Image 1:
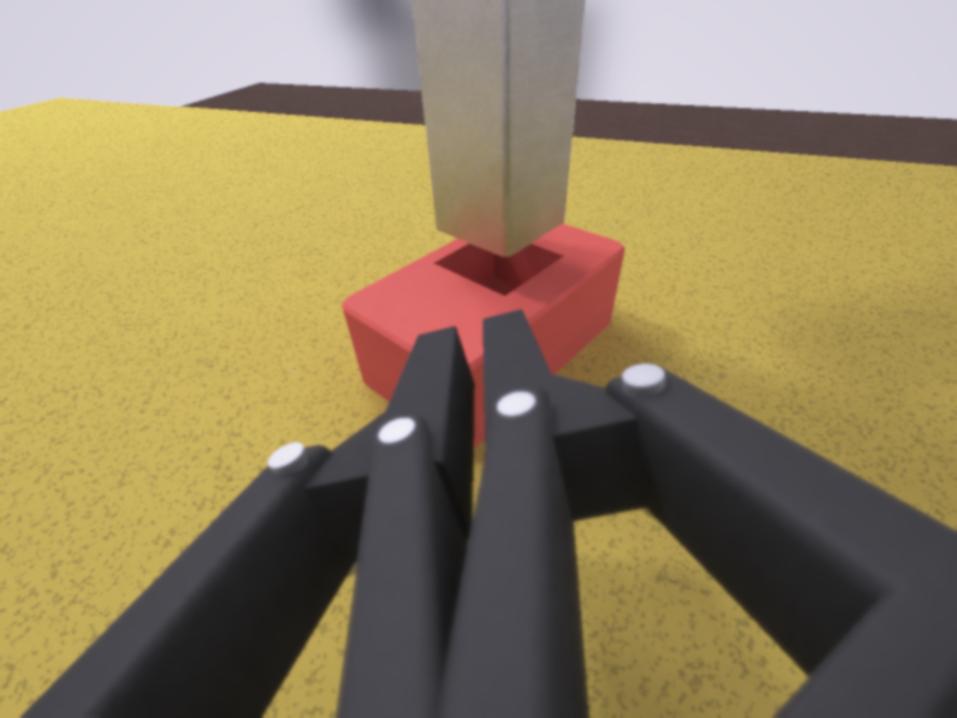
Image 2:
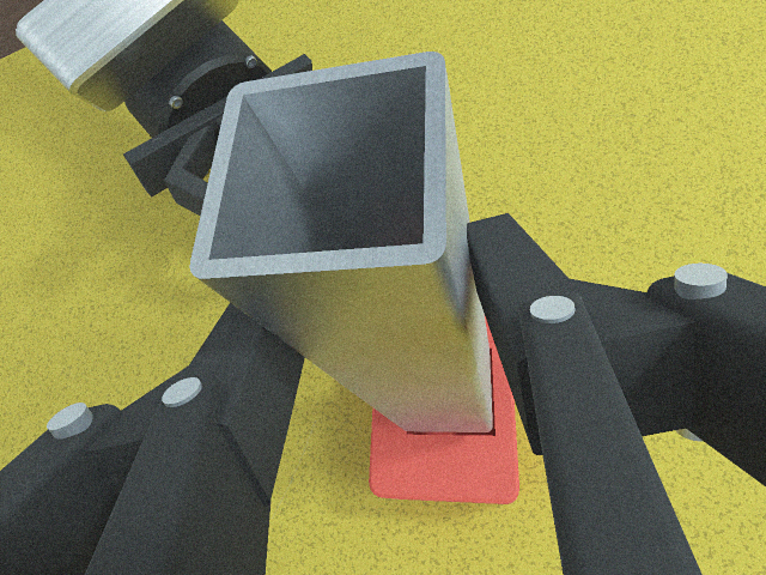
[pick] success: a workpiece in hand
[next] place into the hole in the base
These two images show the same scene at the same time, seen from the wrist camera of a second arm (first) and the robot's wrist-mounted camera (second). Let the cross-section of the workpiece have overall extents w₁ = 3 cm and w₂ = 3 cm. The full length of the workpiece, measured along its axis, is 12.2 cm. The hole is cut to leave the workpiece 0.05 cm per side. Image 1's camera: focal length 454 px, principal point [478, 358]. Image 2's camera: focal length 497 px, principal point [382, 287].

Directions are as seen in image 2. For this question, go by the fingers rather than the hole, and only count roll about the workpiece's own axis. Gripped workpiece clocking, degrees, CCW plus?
-11.8°

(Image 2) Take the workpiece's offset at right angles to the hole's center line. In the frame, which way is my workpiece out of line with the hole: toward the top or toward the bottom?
bottom
